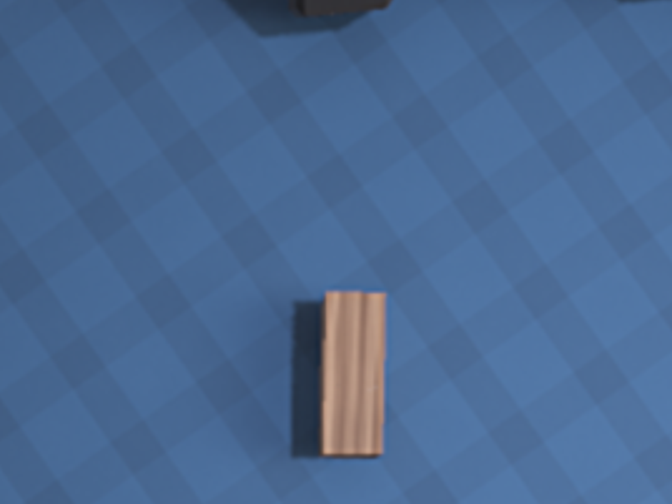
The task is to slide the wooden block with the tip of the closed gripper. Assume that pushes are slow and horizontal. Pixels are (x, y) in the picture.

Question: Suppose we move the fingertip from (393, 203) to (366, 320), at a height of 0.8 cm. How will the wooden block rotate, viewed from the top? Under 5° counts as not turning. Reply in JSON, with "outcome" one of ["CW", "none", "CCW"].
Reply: {"outcome": "none"}

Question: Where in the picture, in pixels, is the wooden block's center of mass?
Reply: (351, 377)

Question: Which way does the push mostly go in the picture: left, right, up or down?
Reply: down
